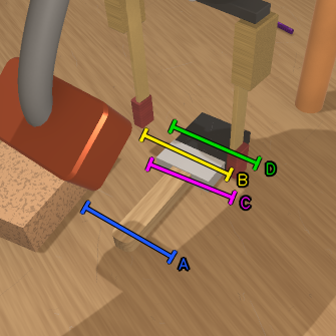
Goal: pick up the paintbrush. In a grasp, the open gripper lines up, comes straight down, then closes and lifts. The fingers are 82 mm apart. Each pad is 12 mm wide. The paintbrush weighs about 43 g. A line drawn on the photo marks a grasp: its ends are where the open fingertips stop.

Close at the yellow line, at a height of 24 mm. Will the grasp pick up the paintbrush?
No.
